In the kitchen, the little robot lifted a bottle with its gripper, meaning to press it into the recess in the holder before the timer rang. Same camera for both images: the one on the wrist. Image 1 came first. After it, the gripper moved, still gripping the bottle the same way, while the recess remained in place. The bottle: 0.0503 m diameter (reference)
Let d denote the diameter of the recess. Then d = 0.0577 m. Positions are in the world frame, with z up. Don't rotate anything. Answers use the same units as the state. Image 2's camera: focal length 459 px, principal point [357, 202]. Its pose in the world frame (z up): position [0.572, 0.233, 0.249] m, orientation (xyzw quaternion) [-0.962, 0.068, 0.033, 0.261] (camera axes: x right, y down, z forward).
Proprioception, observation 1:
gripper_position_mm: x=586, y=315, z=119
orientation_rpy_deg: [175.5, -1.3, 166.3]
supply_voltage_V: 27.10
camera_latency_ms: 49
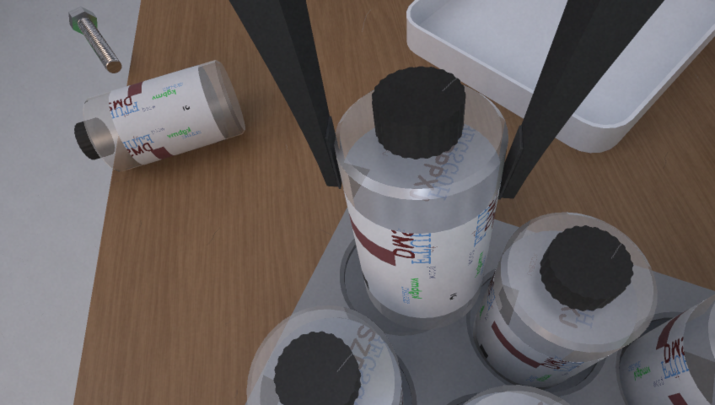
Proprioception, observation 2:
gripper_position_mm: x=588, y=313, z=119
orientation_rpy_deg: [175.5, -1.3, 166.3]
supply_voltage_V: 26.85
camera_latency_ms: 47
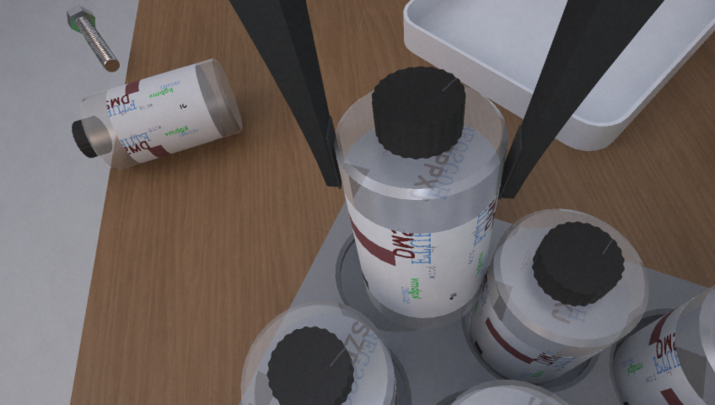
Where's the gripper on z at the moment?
119 mm
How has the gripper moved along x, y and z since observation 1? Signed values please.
x=2, y=-2, z=0
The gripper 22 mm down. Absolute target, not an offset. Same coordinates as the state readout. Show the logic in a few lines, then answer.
Now at x=588, y=313, z=119
Move by x=0, y=0, z=-22
x: 588 + 0 = 588
y: 313 + 0 = 313
z: 119 - 22 = 97
Final answer: x=588, y=313, z=97
